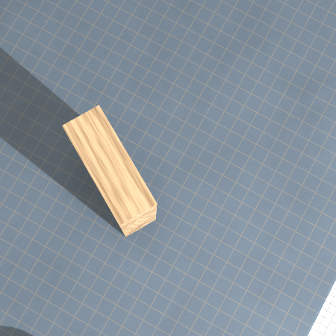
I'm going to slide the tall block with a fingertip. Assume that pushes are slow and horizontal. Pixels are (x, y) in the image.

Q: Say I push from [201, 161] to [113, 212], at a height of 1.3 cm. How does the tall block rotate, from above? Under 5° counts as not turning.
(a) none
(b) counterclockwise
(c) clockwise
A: c
